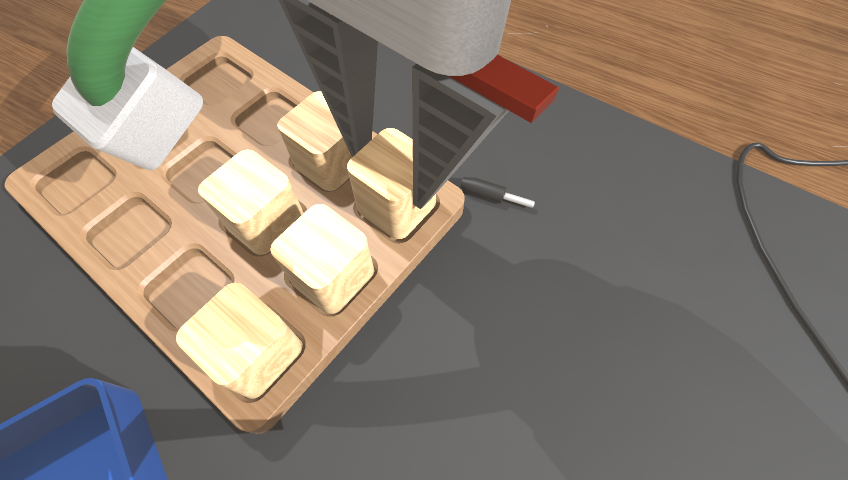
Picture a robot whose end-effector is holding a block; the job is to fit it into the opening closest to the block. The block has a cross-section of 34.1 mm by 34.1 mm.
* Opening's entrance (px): (396, 204)
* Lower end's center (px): (396, 204)
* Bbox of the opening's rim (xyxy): [351, 168, 441, 244]
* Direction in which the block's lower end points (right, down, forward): [0.00, 0.46, 0.89]
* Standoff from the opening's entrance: 0 mm
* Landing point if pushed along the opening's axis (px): (396, 204)
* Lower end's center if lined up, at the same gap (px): (396, 204)
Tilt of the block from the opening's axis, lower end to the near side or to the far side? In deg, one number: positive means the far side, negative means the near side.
0
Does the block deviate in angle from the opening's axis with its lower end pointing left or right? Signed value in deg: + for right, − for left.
0
